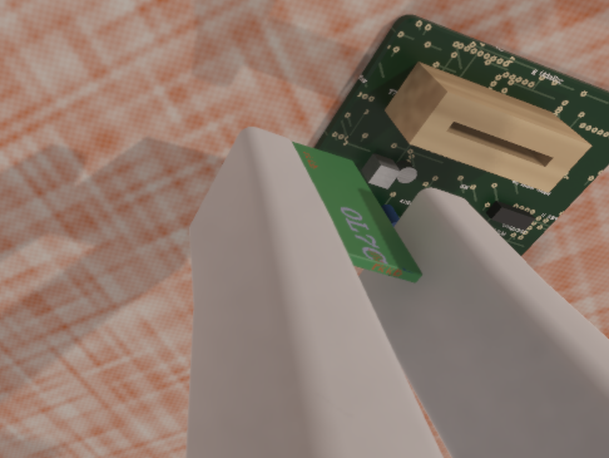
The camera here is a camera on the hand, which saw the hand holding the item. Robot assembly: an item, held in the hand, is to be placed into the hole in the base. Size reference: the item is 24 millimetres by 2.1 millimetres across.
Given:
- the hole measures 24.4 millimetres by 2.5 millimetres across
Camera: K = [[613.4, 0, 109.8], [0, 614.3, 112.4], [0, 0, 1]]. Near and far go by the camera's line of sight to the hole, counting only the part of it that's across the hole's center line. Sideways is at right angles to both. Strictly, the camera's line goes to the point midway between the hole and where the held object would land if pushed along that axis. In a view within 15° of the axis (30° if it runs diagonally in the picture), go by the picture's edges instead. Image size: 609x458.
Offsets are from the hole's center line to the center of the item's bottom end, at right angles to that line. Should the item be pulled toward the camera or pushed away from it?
pushed
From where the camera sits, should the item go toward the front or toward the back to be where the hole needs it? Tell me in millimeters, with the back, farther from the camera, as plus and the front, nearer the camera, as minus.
+27.3 mm
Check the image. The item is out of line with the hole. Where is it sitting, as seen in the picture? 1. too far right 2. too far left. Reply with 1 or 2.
2
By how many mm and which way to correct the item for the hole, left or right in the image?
31.9 mm right
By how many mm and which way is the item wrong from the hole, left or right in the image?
31.9 mm left
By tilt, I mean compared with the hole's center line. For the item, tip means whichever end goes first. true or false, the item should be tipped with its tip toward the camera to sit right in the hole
false
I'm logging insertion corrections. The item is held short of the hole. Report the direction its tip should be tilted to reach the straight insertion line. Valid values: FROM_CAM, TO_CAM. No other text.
FROM_CAM
